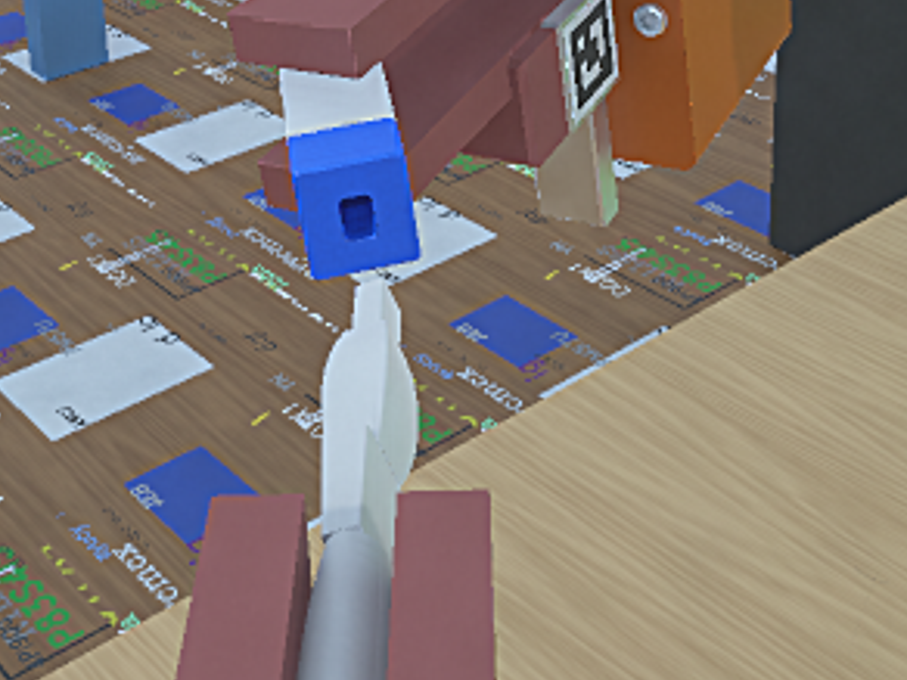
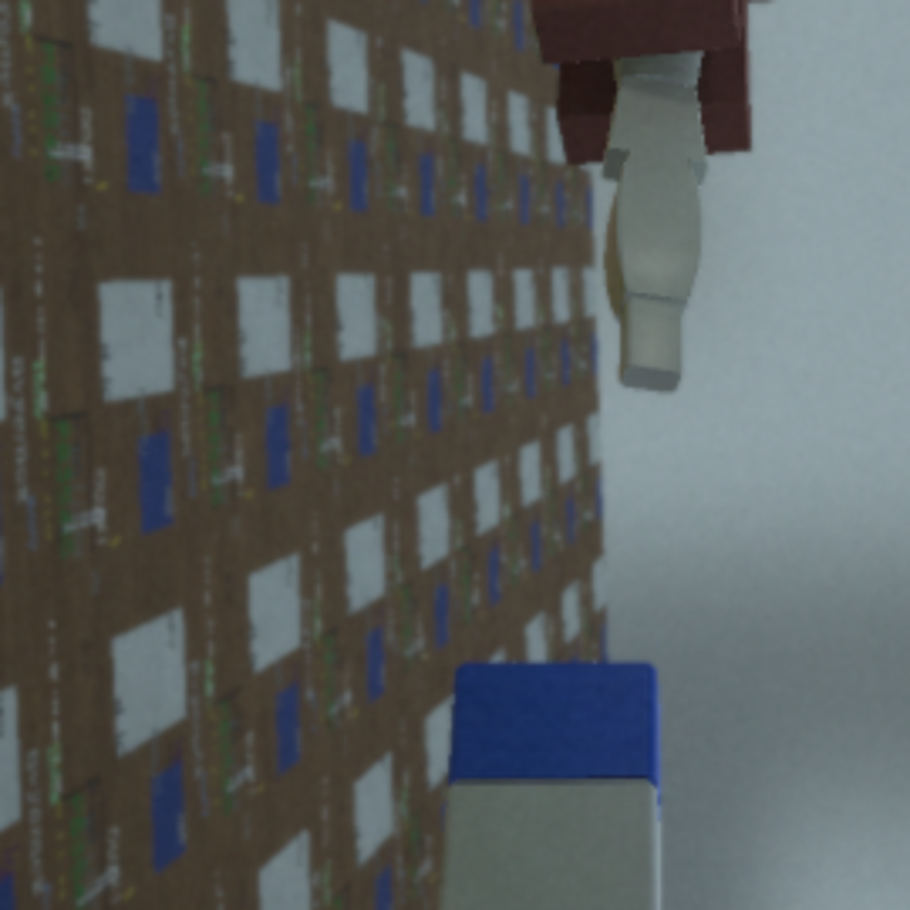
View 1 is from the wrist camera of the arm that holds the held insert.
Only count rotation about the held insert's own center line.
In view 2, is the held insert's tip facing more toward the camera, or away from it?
Toward
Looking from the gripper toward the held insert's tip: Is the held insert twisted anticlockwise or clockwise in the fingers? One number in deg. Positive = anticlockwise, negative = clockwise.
19.3
